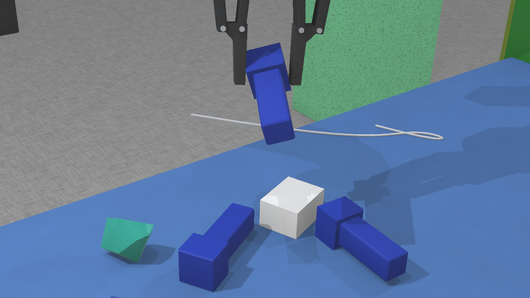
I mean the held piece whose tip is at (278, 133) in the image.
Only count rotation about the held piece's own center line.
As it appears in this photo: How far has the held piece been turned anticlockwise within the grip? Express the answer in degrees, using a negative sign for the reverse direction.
+19
